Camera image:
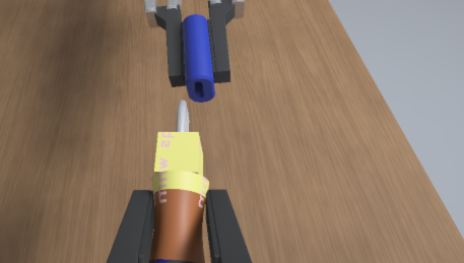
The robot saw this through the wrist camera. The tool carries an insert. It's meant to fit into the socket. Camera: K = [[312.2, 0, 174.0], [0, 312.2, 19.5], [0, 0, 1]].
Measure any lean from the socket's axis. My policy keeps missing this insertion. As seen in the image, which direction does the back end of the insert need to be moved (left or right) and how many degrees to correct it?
Right, 4 degrees

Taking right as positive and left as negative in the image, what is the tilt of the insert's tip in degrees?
4°

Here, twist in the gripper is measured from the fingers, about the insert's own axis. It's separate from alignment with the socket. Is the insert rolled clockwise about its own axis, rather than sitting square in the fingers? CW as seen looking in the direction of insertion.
No

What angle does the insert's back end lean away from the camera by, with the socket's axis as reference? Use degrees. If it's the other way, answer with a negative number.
-1

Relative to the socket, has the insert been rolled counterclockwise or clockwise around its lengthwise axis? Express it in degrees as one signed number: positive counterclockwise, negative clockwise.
-1

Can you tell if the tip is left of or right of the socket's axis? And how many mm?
Left, 9 mm

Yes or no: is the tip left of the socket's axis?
Yes

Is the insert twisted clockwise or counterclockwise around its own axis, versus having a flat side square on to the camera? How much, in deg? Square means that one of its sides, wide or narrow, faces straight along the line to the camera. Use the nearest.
Counterclockwise, 8°

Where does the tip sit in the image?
(183, 106)

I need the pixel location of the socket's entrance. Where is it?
(198, 90)

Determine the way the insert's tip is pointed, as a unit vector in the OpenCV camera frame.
[0.06, -0.74, 0.67]

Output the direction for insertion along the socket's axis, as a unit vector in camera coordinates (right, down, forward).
[-0.02, -0.75, 0.66]

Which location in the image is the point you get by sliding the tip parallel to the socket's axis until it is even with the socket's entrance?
(183, 91)

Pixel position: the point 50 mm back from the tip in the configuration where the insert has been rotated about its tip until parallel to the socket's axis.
(187, 210)

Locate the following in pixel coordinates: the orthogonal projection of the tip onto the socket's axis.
(200, 105)

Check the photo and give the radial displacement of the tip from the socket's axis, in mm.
9 mm
